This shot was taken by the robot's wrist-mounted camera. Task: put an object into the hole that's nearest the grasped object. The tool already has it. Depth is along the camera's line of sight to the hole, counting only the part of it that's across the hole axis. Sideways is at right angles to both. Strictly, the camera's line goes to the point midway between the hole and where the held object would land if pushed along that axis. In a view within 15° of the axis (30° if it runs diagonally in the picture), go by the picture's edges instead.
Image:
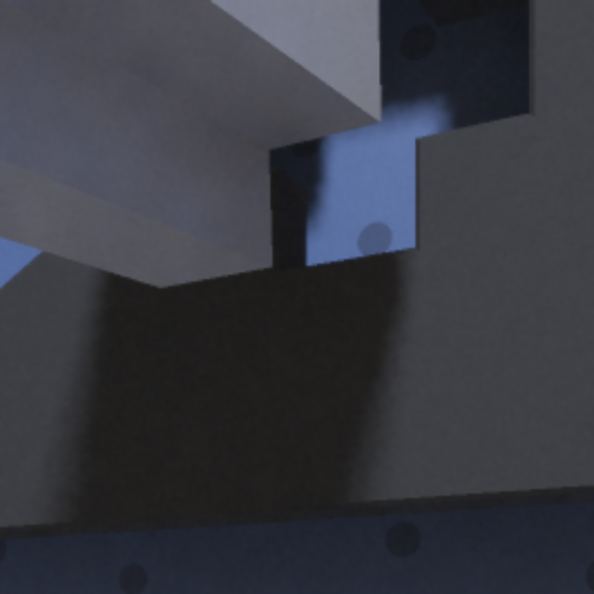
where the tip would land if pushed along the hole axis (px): (267, 146)
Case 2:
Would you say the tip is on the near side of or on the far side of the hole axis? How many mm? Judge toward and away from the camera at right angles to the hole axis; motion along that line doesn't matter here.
far side, 1.3 mm
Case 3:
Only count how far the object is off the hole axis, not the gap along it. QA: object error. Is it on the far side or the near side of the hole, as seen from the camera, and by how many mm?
Far side, 1.3 mm
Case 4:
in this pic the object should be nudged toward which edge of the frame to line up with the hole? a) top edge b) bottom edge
a
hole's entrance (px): (342, 81)
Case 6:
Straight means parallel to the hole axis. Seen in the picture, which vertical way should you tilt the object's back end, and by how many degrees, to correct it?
Up, 5°
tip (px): (216, 104)
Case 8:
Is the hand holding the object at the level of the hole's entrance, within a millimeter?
no
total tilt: 5°
